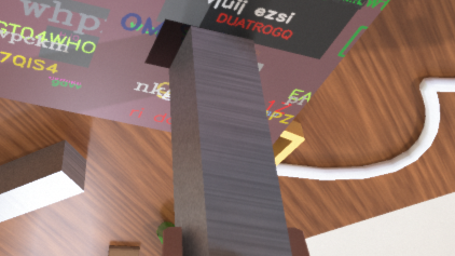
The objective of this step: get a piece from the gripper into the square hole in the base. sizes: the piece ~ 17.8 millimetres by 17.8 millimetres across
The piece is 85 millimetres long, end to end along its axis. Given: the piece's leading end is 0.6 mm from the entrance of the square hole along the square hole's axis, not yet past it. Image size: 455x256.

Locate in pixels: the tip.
(210, 55)
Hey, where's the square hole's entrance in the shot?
(186, 49)
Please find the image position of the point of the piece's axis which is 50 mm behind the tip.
(228, 224)
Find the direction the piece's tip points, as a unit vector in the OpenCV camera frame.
[-0.02, -0.69, 0.72]
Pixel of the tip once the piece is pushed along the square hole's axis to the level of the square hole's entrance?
(210, 53)
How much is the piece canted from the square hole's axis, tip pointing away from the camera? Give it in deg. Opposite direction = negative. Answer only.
1
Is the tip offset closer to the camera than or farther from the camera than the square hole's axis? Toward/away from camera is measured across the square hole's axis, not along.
Farther
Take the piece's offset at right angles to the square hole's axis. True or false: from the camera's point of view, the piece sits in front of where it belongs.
False
